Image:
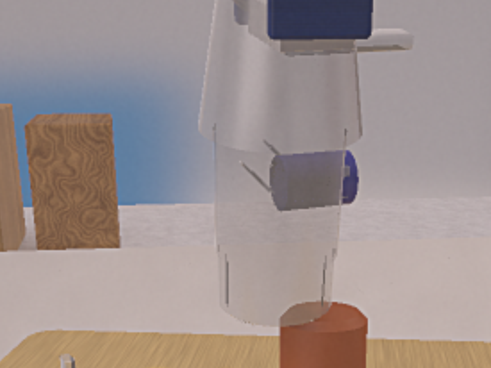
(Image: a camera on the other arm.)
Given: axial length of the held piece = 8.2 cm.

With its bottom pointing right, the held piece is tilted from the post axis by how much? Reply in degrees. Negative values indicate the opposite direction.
-2
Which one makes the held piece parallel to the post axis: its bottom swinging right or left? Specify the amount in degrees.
right, 2°
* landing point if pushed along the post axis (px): (274, 313)
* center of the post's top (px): (323, 311)
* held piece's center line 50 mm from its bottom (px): (281, 83)
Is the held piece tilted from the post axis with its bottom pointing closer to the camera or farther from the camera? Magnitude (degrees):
farther, 11°
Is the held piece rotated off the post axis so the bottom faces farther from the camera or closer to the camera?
farther
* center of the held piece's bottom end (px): (274, 300)
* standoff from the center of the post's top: 3.2 mm
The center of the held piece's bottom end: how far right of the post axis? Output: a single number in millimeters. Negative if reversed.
-12.0
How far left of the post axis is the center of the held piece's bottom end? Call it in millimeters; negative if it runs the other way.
+12.0
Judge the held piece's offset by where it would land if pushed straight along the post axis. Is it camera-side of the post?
Yes.
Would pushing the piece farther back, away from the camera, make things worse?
No
